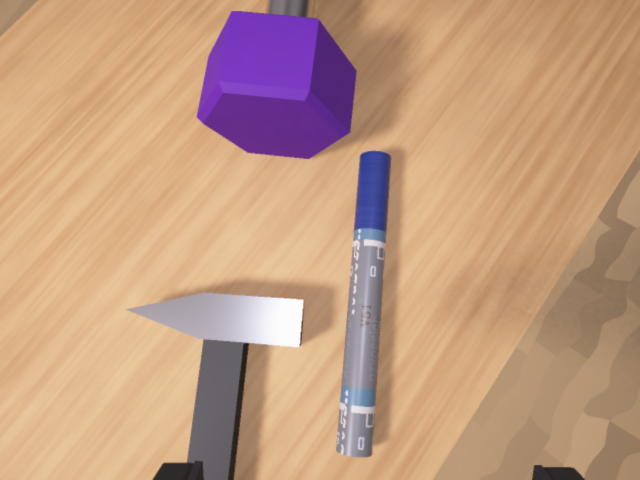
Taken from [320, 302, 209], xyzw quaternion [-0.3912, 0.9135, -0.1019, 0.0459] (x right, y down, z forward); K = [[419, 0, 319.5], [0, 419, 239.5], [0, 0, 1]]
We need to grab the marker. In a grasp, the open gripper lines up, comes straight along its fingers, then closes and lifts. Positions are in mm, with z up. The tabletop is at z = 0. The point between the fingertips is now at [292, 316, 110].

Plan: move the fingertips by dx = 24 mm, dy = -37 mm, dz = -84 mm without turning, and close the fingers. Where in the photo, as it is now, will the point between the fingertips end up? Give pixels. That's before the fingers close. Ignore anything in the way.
[368, 304]

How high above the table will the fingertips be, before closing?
26 mm

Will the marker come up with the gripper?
No.

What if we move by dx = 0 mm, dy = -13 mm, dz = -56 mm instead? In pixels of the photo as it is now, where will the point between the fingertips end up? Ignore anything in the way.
[377, 395]

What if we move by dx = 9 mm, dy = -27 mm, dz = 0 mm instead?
[420, 356]

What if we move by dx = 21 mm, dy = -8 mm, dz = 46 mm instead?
[331, 411]

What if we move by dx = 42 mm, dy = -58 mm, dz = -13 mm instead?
[402, 187]

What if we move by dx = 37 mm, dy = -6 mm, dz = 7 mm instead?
[269, 329]
